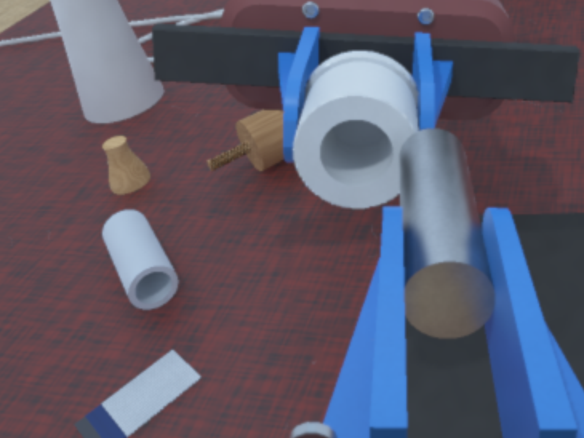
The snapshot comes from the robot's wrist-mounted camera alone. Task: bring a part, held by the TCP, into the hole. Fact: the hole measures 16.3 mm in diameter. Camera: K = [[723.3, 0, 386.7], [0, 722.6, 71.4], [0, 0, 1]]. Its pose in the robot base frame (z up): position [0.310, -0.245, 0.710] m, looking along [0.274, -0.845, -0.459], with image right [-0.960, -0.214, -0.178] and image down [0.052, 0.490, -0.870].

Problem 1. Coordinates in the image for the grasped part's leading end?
x=432, y=158
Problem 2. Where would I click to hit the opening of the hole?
x=356, y=153
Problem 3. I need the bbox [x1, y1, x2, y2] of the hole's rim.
[319, 119, 393, 186]
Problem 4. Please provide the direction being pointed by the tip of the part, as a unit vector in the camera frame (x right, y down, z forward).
[0.01, -0.35, 0.94]
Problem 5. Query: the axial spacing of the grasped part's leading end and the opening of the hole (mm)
1 mm
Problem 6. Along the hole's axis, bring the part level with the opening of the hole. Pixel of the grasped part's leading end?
x=432, y=156
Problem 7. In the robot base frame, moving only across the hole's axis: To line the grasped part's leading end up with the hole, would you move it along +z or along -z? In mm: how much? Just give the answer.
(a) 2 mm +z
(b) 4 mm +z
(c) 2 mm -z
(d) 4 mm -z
b
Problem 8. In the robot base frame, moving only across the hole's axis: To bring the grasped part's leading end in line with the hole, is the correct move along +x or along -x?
+x
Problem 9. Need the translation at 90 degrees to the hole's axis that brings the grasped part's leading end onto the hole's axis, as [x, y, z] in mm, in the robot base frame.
[16.0, 3.4, 3.6]
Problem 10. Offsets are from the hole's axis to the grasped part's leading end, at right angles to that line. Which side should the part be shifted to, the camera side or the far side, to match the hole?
The camera side, 1 mm.
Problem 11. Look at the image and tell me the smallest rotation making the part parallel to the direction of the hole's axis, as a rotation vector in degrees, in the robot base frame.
[1, 0, 0]
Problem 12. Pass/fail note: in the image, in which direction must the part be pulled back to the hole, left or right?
Left
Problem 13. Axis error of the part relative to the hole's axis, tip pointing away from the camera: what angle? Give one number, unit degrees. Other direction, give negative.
-1
